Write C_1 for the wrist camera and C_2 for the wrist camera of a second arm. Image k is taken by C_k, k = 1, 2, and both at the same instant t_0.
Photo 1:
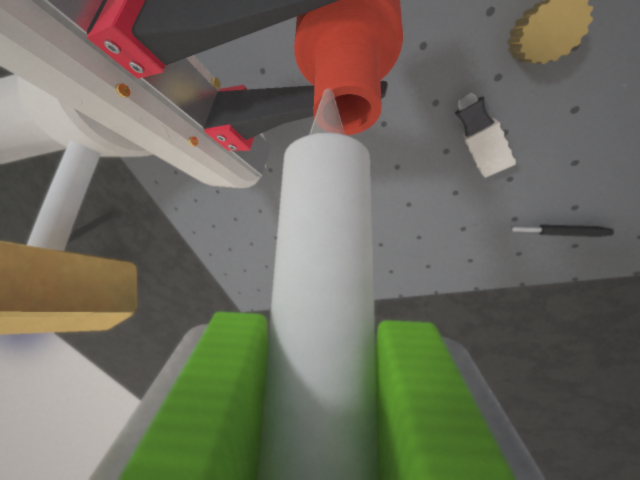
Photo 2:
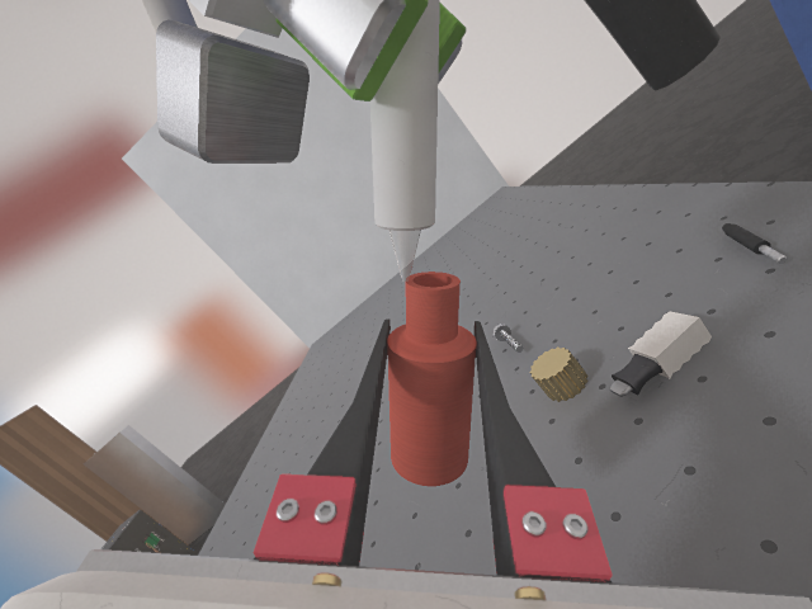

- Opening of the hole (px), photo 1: [346, 113]
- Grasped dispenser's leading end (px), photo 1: [328, 92]
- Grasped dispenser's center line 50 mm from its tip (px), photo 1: [322, 298]
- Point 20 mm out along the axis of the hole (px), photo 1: [346, 177]
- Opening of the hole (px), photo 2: [432, 280]
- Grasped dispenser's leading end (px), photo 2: [405, 280]
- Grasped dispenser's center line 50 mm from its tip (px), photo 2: [403, 116]
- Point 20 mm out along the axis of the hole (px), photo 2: [433, 221]
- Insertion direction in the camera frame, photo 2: [0.01, 0.92, 0.39]
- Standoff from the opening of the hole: 0.4 mm
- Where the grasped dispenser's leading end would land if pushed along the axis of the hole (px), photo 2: [405, 281]
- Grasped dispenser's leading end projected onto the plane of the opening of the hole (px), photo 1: [328, 91]

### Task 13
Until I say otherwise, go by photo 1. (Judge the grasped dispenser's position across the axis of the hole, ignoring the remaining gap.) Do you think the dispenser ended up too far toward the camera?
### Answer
Yes

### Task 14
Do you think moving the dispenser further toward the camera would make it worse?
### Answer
Yes

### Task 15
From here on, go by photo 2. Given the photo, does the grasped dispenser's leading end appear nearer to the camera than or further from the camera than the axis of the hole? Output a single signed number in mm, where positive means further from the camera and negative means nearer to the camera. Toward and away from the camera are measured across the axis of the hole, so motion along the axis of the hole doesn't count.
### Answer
-1.7
